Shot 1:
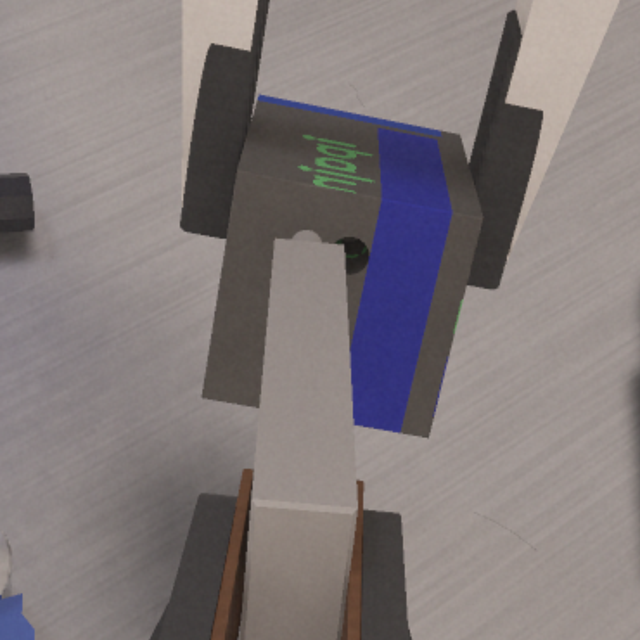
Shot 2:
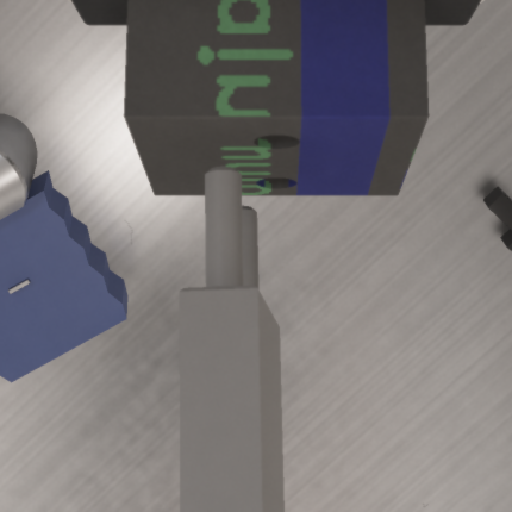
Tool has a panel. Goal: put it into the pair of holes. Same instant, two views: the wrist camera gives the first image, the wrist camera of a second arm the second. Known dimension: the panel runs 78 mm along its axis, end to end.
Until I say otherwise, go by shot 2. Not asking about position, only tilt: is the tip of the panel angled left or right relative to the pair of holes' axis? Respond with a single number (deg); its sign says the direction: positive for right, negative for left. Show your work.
Tip at (232, 190)
30 mm back along its center line: (236, 446)
If it were straight, that would be at (229, 446)
The difference has a component of 6.6 px right
At about 8.85 px/mm, that's 6.6 / 8.85 = 0.7 mm
Its back end leans asin(0.7 / 30) = 1° that way, so its tip points left
So: -1
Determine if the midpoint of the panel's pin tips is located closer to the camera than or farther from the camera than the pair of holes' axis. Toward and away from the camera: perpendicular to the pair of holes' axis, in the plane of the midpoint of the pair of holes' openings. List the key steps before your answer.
Shot 2: tip at (232, 190), pair of holes at (276, 163)
Shot 1: tip at (300, 308), pair of holes at (336, 317)
Let g be the gap along the axis, d the offset away from shot 2's camera, and s the offset to the right in shot 2
s ≈ -5.3 mm
In shot 2 it looks 3.2 mm out along the axis: 0.96 g + 0.28 d + 0.01 s = 3.2
In shot 1 it looks -1.0 mm out along the axis: 0.36 g + 0.92 d + 0.16 s = -1.0
Solving: g = 3.9 mm, d = -1.7 mm
So: Closer
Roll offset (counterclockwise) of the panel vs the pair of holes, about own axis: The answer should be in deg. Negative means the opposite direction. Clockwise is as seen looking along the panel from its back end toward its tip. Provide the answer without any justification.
5
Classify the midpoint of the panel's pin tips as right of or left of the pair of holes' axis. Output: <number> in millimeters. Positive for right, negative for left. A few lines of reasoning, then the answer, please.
Tip at (232, 190), pair of holes at (276, 163)
Gap along the axis ≈ 3.8 mm
Pushed straight in, it lands at (232, 159)
Its miss has a component of 43.8 px left
Scale that way ≈ 8.23 px/mm
Offset = 43.8 / 8.23 = 5.3 mm
So: -5.3
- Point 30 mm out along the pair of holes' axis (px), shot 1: (333, 411)
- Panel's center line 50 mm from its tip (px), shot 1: (294, 488)
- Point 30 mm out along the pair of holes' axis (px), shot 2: (276, 413)
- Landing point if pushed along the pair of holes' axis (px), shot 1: (301, 298)
